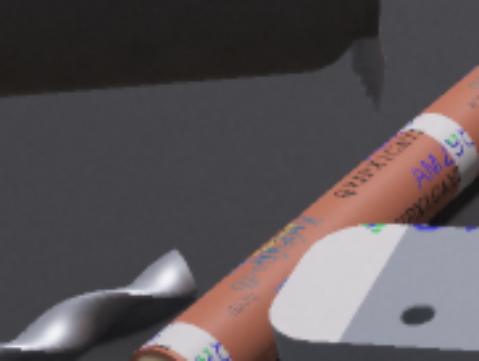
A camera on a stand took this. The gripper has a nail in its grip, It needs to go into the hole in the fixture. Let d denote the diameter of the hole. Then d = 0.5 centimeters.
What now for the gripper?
It's lined up and straight, so guide it straight in.

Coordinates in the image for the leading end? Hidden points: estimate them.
(377, 110)

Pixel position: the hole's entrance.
(417, 314)

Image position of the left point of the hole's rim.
(399, 317)

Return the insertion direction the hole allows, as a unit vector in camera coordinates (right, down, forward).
[0.07, 0.81, 0.59]

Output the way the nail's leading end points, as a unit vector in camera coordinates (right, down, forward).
[0.07, 0.80, 0.59]

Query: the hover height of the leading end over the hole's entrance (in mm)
33 mm

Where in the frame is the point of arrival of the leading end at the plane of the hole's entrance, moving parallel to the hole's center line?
(417, 314)
